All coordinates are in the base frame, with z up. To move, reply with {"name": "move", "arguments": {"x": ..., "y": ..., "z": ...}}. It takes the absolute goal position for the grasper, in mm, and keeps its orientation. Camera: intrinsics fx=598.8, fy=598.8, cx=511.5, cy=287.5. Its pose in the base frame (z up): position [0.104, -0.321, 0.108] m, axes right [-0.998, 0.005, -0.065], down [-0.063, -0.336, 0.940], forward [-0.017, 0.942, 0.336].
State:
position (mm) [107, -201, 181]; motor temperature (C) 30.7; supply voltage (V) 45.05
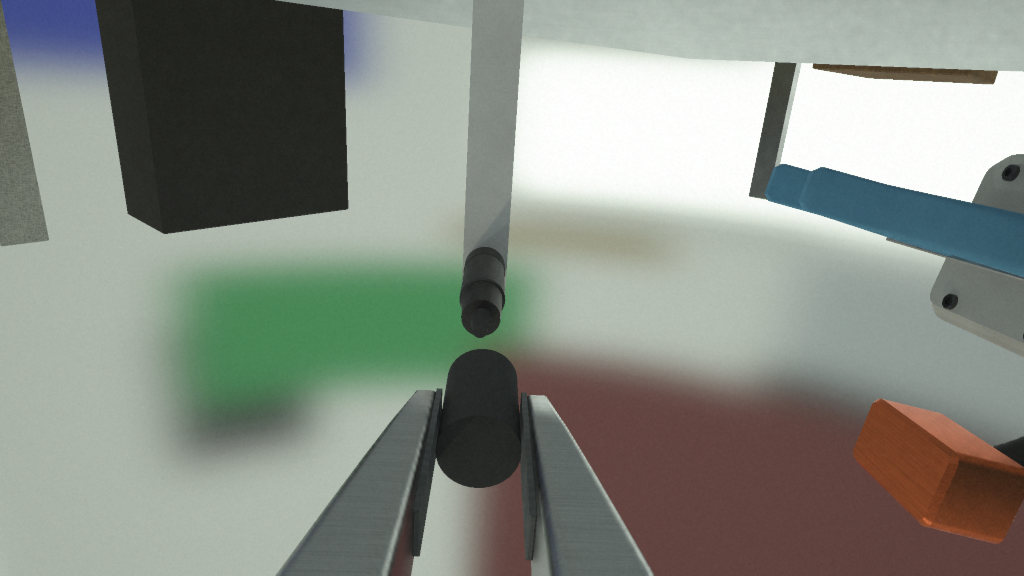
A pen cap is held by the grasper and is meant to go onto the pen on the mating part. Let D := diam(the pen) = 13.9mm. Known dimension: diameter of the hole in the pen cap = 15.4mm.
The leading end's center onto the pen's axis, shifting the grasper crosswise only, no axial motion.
{"name": "move", "arguments": {"x": 109, "y": -201, "z": 180}}
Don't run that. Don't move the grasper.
{"name": "move", "arguments": {"x": 107, "y": -201, "z": 181}}
